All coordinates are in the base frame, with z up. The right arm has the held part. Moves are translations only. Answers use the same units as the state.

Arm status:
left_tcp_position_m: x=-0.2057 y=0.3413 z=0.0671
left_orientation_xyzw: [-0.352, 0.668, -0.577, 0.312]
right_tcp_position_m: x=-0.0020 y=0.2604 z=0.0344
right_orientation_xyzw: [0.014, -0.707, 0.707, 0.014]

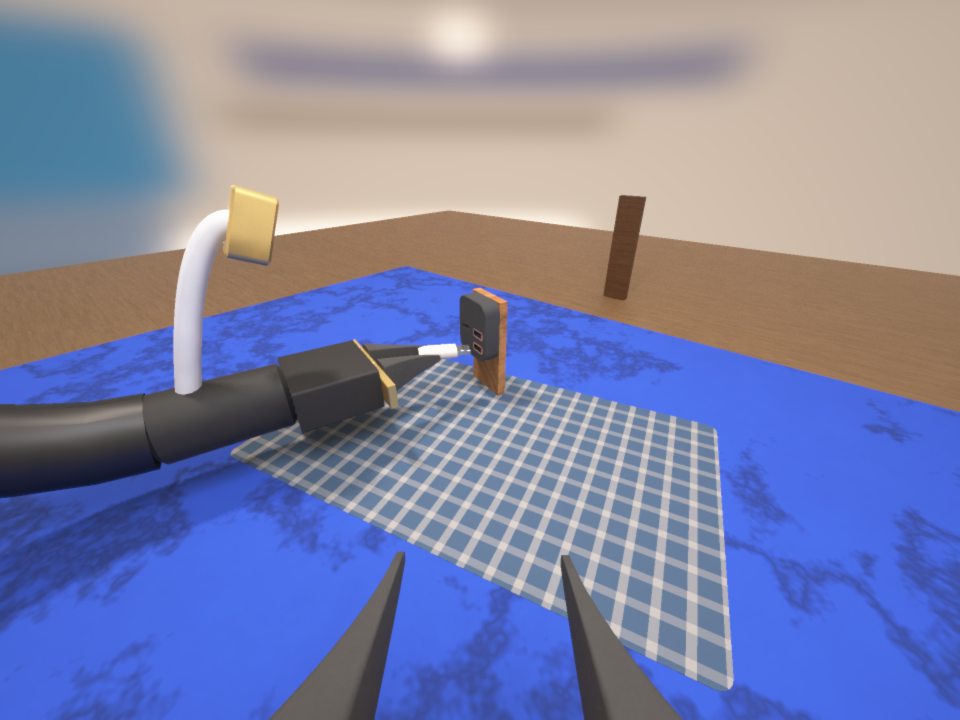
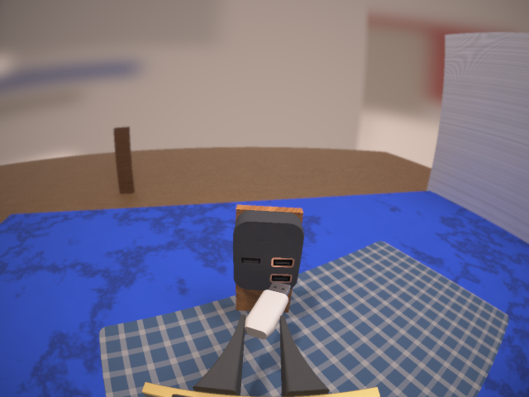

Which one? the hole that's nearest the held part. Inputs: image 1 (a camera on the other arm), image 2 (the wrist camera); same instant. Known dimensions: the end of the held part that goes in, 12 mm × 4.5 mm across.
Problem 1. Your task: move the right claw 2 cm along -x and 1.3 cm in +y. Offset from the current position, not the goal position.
x=-0.0200 y=0.0130 z=0.0000
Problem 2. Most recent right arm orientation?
[0.014, -0.707, 0.707, 0.014]
